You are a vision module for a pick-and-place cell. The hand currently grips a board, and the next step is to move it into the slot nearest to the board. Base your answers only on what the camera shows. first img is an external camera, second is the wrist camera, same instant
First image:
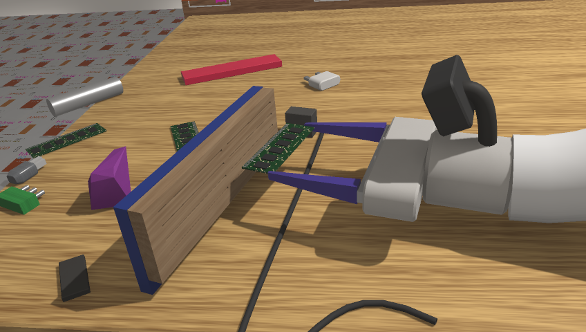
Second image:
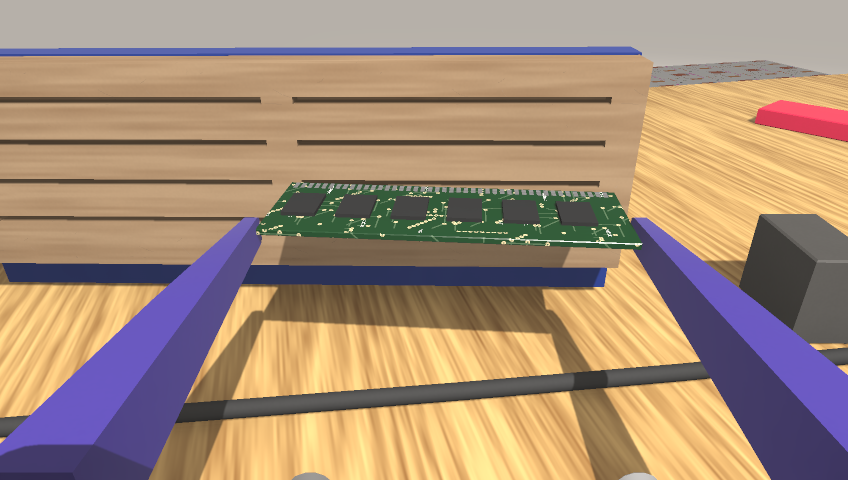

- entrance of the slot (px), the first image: (253, 145)
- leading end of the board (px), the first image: (265, 144)
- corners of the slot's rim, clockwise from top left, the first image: (272, 124), (272, 126), (232, 169), (231, 167)
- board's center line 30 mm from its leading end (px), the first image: (294, 149)
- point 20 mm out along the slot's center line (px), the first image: (272, 148)
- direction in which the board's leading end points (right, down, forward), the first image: [-0.90, -0.17, 0.40]
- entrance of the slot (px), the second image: (449, 183)
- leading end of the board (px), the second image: (449, 189)
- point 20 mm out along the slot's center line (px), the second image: (450, 210)
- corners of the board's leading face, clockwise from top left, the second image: (300, 182), (605, 191), (604, 197), (300, 187)
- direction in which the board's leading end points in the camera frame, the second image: [0.08, -0.46, 0.89]
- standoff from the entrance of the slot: 13.5 mm
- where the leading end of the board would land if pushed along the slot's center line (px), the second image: (449, 172)
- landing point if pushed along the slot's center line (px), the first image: (253, 142)
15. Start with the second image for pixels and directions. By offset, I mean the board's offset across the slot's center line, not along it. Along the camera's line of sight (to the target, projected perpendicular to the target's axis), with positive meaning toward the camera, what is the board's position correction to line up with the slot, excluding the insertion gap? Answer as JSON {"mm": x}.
{"mm": -3.6}
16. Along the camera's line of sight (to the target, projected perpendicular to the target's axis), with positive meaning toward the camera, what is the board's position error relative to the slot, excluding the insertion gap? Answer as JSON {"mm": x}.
{"mm": 3.6}
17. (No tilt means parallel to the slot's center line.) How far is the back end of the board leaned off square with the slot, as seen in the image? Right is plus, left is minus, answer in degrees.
-3°
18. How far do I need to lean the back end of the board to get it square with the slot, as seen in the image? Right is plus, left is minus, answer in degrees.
3°
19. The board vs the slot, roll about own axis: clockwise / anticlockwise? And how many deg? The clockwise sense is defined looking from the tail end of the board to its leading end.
0 degrees
